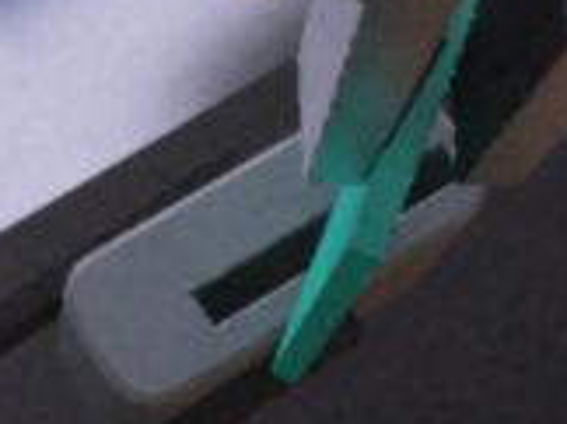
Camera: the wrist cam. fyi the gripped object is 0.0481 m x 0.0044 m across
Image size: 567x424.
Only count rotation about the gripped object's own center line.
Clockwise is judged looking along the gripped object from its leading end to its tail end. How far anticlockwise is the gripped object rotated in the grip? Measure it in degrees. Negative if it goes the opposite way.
23
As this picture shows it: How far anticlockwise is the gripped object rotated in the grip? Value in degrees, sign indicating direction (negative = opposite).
-23
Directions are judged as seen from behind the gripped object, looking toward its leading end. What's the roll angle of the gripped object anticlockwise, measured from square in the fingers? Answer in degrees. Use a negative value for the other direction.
-23
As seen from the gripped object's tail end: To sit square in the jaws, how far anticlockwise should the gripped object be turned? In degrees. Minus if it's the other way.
23
